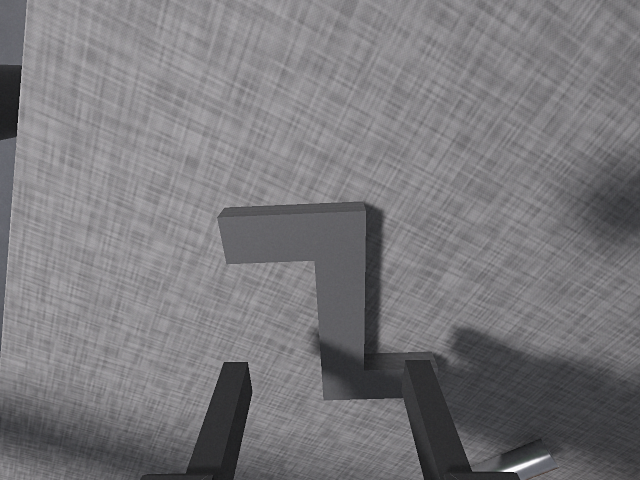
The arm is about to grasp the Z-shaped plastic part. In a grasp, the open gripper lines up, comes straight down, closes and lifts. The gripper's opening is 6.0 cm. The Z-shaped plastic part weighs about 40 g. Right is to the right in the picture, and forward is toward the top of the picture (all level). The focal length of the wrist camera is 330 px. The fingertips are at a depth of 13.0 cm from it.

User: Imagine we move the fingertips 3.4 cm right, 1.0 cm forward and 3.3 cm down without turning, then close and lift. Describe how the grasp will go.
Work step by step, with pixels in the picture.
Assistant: Open fingertips: (334, 305) and (462, 304)
Their height above the table: 0.8 cm
Way in: a finger hits the Z-shaped plastic part at (334, 295).
Answer: A finger hits the Z-shaped plastic part on the way in.

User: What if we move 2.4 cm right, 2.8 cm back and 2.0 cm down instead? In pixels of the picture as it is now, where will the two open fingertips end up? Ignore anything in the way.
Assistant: (313, 385) and (438, 384)
